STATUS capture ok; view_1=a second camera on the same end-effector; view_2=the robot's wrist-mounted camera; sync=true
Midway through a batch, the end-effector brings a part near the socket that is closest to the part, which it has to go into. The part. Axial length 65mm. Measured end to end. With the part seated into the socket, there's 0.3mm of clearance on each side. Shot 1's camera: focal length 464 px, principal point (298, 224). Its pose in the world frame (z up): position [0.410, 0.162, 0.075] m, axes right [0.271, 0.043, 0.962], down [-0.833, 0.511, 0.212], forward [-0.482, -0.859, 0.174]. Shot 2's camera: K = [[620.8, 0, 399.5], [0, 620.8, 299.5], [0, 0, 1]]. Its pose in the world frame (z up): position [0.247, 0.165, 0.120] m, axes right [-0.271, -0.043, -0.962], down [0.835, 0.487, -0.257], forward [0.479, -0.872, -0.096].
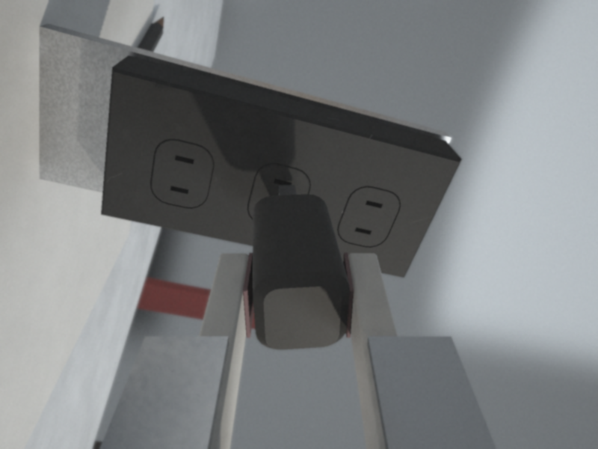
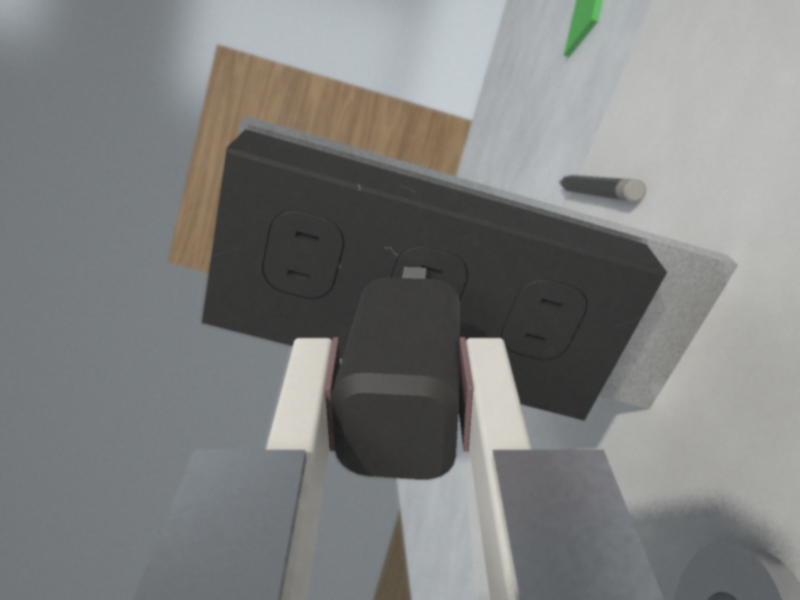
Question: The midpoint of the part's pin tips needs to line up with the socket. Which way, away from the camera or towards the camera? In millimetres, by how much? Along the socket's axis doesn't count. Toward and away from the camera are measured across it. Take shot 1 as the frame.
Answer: 1.0 mm towards

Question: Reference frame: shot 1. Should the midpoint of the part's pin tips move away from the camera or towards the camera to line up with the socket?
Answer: towards

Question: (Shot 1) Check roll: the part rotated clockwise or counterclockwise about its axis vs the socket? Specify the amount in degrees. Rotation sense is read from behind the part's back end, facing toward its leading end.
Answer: 16° counterclockwise

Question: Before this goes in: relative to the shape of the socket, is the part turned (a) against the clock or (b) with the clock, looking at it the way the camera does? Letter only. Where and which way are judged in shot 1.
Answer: a

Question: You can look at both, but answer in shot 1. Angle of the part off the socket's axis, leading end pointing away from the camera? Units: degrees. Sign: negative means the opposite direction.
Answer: -1

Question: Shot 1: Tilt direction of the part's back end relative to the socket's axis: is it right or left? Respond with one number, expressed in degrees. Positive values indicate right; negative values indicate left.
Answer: 3

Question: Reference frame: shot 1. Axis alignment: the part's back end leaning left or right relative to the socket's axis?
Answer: right
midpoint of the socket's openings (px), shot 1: (278, 197)
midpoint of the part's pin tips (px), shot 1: (286, 201)
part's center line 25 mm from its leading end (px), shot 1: (291, 236)
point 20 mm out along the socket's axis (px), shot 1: (278, 223)
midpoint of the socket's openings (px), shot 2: (425, 289)
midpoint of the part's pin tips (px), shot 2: (414, 288)
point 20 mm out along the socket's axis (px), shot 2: (424, 324)
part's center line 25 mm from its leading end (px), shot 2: (408, 333)
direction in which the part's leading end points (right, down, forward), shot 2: [0.09, -0.47, 0.88]
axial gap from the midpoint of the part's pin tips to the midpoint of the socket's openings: 1.5 mm
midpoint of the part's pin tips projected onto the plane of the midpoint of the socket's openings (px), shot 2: (415, 286)
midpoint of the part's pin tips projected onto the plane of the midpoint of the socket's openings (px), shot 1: (286, 199)

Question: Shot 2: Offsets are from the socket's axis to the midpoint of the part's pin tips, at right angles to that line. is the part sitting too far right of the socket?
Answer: no

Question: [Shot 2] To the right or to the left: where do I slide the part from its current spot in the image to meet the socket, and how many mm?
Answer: To the right, 3.1 mm
